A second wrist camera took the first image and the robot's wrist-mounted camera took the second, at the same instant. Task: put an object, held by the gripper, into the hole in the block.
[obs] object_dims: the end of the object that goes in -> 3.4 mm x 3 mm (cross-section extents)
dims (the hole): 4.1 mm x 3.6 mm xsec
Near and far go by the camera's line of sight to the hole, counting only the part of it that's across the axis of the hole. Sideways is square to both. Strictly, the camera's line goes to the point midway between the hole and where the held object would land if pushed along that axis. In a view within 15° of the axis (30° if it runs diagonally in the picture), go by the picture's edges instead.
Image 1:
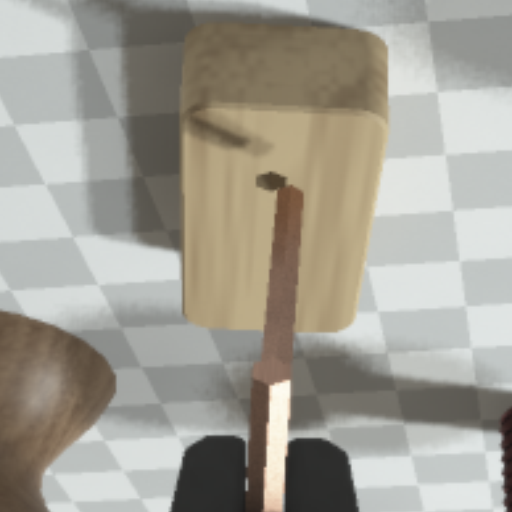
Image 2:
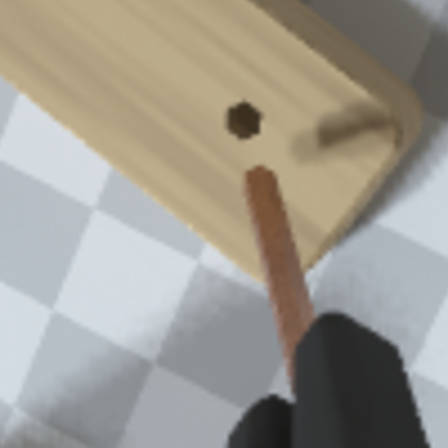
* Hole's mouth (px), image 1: (271, 181)
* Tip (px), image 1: (290, 196)
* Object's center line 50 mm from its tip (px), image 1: (264, 505)
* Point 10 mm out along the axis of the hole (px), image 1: (269, 255)
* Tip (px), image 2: (259, 180)
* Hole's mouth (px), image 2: (243, 120)
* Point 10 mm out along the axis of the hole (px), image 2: (214, 136)
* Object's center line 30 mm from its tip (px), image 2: (294, 316)
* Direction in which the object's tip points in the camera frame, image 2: [-0.12, -0.35, 0.93]
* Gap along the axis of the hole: 6 mm
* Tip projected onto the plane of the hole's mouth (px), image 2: (274, 170)
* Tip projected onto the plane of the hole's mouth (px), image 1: (291, 155)
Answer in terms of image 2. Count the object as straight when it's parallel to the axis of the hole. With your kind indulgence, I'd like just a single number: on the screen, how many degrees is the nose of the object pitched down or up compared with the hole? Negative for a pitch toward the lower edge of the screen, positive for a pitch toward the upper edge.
+21°
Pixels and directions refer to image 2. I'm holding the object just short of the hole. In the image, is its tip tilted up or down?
Up
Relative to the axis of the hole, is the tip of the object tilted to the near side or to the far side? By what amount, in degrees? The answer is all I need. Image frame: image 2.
Far side, 12°
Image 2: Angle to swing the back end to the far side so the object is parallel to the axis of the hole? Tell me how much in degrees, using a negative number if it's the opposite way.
12
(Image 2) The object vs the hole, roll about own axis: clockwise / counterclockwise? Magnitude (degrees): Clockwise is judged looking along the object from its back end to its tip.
Can't tell exactly from this view: probably between 20° clockwise and 10° counterclockwise. A closer look or another angle would help.
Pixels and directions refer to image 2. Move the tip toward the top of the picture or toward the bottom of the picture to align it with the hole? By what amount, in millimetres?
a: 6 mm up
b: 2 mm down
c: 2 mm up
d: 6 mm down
a
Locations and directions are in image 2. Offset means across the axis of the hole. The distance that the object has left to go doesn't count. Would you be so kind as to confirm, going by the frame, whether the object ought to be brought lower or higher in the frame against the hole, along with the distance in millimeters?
Higher, 6 mm
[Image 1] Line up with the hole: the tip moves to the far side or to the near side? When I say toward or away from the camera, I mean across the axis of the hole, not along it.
Far side
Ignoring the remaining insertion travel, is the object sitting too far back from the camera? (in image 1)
No.
